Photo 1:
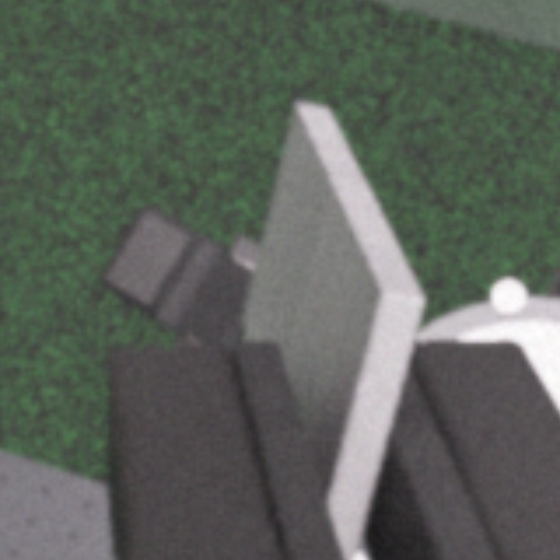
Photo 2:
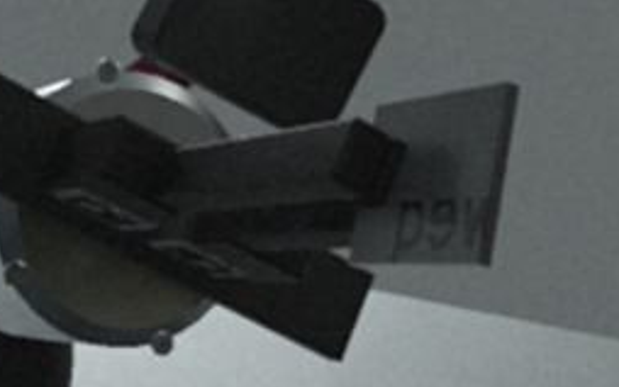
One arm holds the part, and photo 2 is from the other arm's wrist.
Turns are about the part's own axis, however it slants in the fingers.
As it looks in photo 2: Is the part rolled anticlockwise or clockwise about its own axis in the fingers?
Anticlockwise
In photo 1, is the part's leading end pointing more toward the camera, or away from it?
Away
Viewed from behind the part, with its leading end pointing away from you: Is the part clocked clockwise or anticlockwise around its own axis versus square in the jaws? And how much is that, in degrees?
Clockwise, 13°
